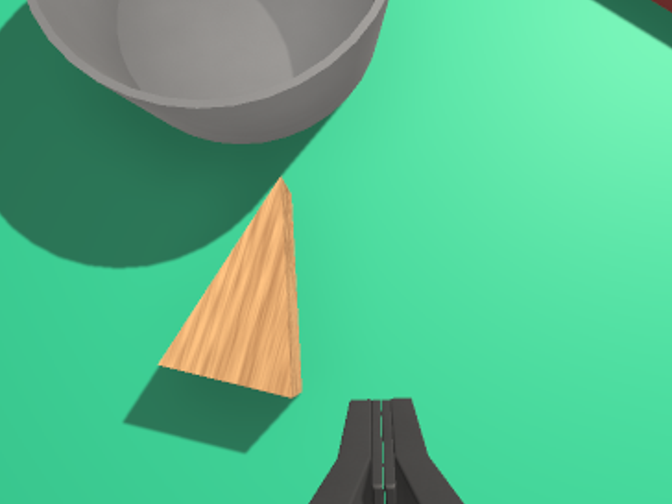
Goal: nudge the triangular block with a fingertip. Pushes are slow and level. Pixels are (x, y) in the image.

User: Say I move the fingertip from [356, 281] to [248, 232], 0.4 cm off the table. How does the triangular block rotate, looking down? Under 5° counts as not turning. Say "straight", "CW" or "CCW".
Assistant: CCW
